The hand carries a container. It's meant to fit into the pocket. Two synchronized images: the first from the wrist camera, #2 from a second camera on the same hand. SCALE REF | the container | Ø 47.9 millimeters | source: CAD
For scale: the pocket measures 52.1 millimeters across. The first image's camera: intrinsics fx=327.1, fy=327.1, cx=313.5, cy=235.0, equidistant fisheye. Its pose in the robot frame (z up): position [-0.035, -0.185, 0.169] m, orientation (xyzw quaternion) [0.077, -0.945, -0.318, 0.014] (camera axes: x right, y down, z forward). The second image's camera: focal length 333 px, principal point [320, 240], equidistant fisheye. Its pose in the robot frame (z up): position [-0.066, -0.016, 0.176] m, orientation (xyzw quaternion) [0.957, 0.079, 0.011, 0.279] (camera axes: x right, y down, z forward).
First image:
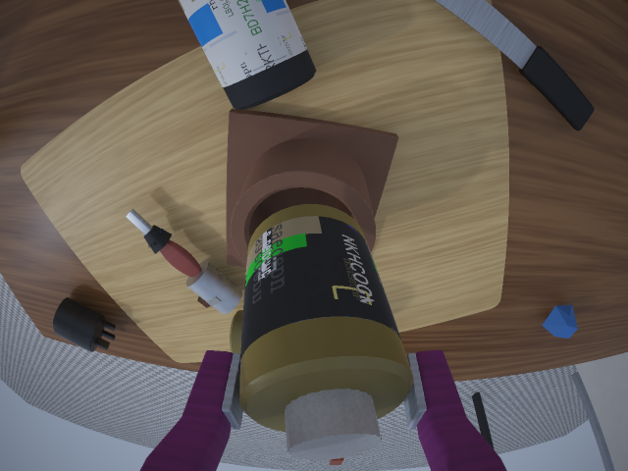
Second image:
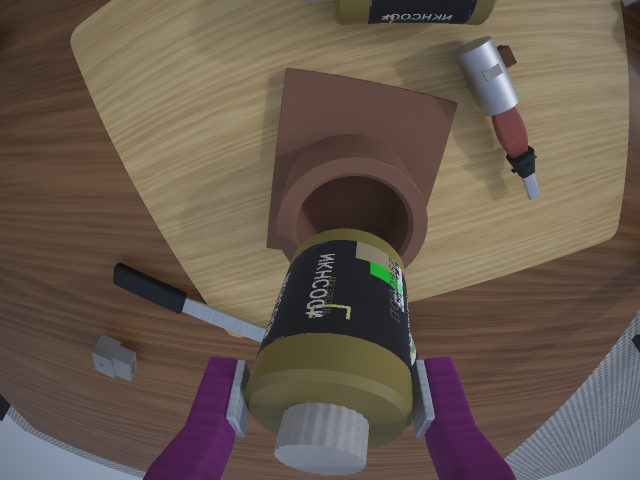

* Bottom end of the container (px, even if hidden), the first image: [307, 251]
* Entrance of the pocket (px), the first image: [302, 237]
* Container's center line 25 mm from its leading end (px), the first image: [313, 297]
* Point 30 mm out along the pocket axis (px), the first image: [298, 283]
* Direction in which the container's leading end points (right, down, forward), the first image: [-0.10, -0.60, 0.80]
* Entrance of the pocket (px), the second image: [353, 231]
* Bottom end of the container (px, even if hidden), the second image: [347, 275]
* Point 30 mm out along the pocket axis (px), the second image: [357, 271]
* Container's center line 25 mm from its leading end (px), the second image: [341, 318]
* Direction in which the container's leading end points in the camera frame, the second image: [0.15, -0.54, 0.83]
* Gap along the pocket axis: 21.0 mm
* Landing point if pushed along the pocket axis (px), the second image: [345, 247]
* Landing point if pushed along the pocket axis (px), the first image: [309, 222]
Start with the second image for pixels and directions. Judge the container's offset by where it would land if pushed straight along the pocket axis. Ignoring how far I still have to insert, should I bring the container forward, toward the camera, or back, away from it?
I should bring it forward.
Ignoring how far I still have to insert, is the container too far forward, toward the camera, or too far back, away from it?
It's too far back.
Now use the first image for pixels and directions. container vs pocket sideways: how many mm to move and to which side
2.5 mm, left
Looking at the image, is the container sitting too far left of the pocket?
No
